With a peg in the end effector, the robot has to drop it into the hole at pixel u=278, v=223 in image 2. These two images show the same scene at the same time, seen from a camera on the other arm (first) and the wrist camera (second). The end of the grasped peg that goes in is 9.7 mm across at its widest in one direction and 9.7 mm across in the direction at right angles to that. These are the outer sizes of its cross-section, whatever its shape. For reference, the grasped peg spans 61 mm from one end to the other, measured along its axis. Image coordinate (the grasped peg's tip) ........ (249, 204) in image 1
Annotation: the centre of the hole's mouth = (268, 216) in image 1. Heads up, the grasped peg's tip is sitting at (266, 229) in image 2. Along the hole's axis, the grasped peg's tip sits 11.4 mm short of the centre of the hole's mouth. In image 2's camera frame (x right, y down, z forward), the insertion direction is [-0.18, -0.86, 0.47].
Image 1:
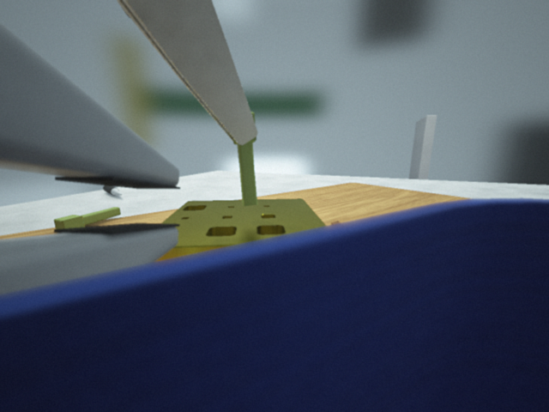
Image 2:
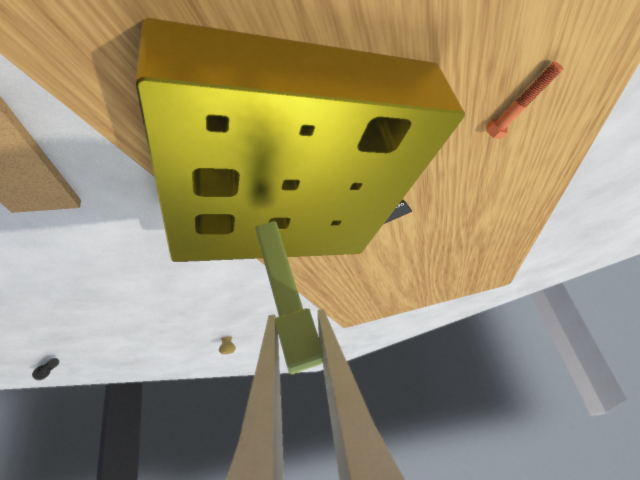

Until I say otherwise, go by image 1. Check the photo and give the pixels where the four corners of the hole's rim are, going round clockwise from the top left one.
(261, 214), (274, 214), (275, 217), (261, 218)
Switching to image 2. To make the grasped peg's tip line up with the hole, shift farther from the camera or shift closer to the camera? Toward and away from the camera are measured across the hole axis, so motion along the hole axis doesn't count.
farther
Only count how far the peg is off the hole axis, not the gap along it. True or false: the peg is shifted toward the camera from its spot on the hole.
True
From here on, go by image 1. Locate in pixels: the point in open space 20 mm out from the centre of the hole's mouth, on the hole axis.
(268, 190)
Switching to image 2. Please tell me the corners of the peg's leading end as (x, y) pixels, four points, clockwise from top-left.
(254, 226), (276, 220), (278, 232), (257, 237)
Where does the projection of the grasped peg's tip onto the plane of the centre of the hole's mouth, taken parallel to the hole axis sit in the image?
(263, 208)
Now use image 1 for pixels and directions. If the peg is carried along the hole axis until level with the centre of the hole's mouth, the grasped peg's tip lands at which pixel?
(250, 220)
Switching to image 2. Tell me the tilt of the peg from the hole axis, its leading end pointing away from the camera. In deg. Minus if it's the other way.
+2
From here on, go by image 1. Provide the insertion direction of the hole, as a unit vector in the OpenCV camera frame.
[0.00, 0.97, 0.24]
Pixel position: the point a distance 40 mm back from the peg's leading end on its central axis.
(245, 146)
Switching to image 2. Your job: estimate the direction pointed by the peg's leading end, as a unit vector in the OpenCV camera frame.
[-0.31, -0.82, 0.48]
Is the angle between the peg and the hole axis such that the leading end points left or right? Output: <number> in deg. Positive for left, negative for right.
+7
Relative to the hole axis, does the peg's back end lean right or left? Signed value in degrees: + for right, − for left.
+7
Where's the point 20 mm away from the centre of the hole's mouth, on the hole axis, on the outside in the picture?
(284, 259)
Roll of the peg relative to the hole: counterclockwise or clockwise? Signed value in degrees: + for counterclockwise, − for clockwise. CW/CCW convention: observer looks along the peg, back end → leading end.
+14
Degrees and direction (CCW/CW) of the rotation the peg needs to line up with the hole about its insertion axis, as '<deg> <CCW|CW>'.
14 CW
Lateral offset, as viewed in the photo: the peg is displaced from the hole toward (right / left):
Left
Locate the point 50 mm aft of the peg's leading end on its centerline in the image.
(297, 336)
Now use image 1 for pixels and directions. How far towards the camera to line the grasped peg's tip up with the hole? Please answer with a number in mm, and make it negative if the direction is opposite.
-9.4
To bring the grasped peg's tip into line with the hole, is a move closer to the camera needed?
no
